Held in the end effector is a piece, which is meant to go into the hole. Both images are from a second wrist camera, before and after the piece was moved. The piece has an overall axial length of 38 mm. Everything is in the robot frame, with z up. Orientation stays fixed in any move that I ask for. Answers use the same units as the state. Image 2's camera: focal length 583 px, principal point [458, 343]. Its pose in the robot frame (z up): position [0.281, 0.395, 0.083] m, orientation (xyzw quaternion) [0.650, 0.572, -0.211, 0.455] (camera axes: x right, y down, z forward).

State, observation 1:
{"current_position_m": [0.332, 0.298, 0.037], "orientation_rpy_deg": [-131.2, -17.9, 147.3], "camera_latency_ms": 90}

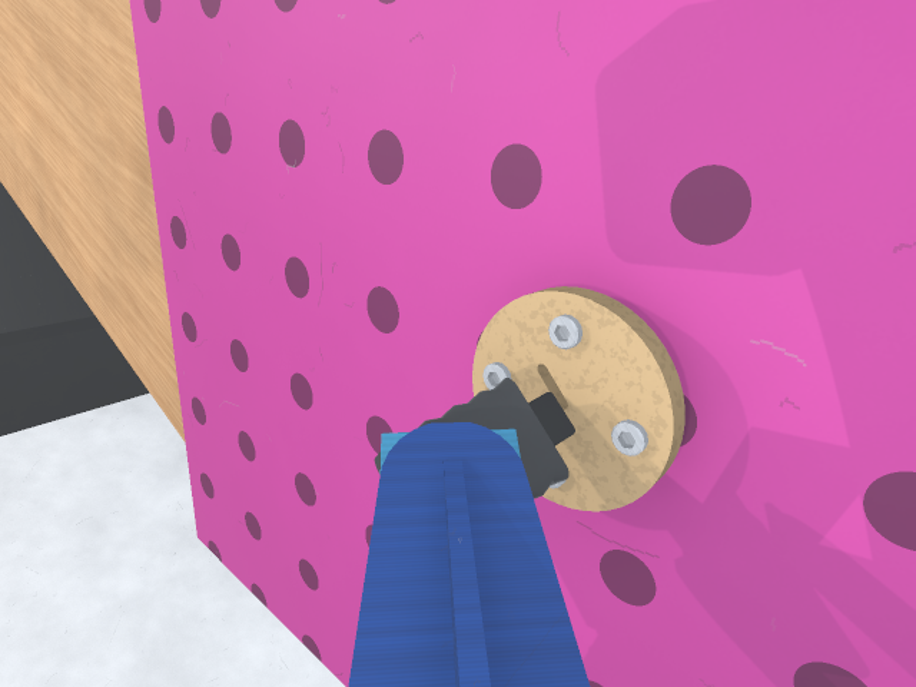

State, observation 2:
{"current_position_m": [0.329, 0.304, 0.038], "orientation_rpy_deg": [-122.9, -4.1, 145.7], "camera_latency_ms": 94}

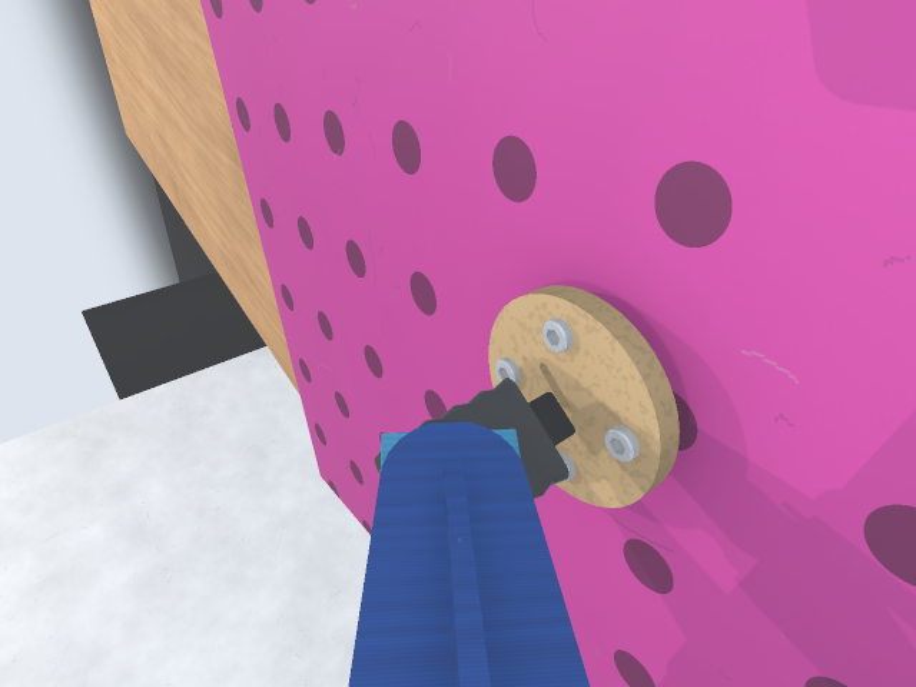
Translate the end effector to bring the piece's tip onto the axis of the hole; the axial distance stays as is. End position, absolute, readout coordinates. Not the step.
[0.324, 0.301, 0.038]
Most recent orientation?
[-122.9, -4.1, 145.7]
